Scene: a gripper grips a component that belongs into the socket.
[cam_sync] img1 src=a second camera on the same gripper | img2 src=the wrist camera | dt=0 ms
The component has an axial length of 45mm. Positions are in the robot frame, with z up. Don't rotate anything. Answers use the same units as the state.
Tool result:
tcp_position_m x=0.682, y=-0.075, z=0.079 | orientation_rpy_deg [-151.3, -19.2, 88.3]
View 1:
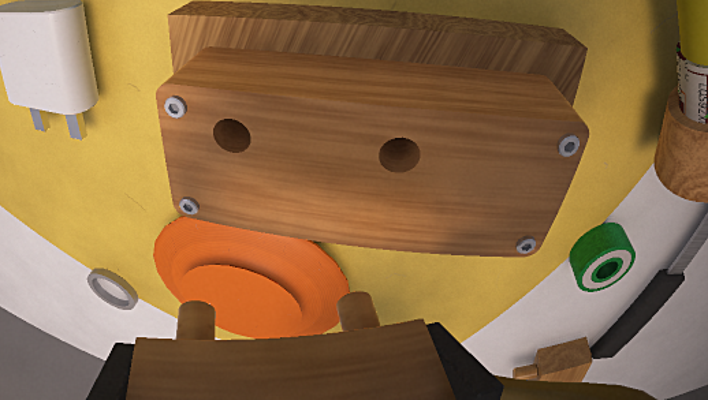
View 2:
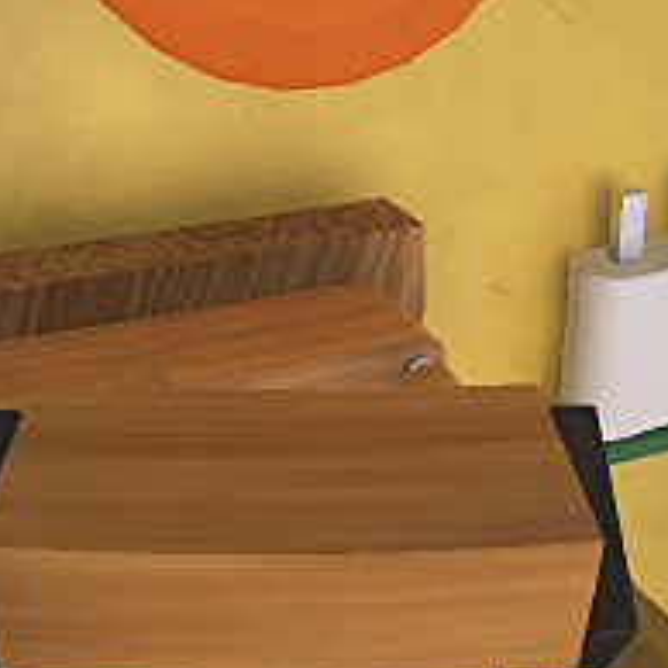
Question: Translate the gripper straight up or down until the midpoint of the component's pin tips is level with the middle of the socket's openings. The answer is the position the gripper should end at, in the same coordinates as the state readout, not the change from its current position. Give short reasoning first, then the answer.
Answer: Now at x=0.682, y=-0.075, z=0.079
Move by x=0.000, y=0.000, z=-0.019
x: 0.682 + 0.000 = 0.682
y: -0.075 + 0.000 = -0.075
z: 0.079 - 0.019 = 0.060
Answer: x=0.682, y=-0.075, z=0.060
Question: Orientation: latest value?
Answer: [-151.3, -19.2, 88.3]
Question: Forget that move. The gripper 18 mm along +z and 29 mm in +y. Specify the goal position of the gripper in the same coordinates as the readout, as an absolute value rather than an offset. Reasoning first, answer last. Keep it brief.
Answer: Now at x=0.682, y=-0.075, z=0.079
Move by x=0.000, y=0.029, z=0.018
x: 0.682 + 0.000 = 0.682
y: -0.075 + 0.029 = -0.046
z: 0.079 + 0.018 = 0.097
Answer: x=0.682, y=-0.046, z=0.097
